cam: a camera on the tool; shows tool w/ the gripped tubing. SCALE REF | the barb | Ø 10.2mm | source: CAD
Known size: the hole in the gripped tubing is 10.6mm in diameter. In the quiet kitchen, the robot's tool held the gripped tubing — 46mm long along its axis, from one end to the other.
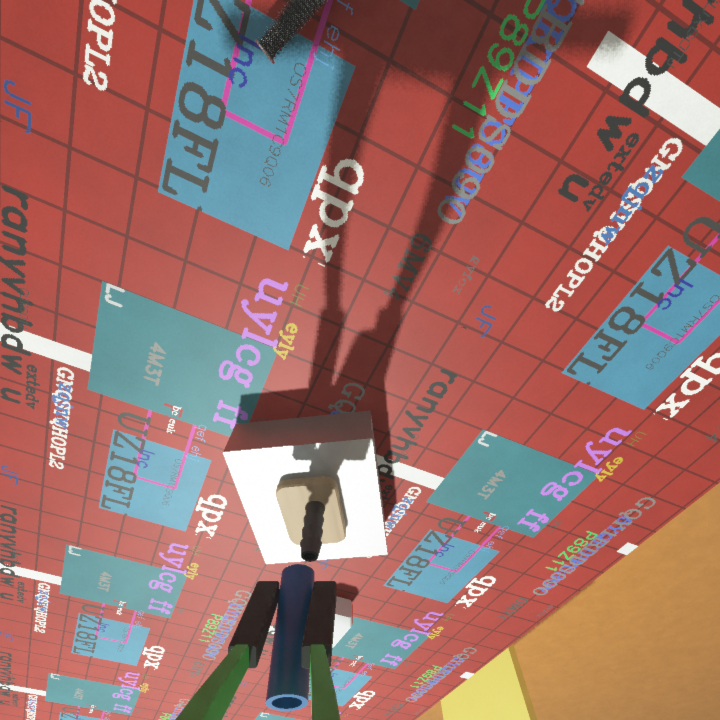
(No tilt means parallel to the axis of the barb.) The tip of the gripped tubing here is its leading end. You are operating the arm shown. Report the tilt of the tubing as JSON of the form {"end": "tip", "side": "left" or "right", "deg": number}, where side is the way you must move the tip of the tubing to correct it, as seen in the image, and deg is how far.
{"end": "tip", "side": "right", "deg": 3}
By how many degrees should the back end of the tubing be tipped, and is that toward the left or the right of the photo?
3°, toward the left.
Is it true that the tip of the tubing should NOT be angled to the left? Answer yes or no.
yes
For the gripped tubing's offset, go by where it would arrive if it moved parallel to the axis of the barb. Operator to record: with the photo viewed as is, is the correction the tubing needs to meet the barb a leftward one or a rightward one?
Rightward
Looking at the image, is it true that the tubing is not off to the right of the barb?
Yes
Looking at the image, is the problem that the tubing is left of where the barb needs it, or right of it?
It's left of it.
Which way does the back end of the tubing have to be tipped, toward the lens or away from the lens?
Toward the lens
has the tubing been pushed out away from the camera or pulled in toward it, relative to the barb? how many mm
pushed out away from the camera, 9 mm
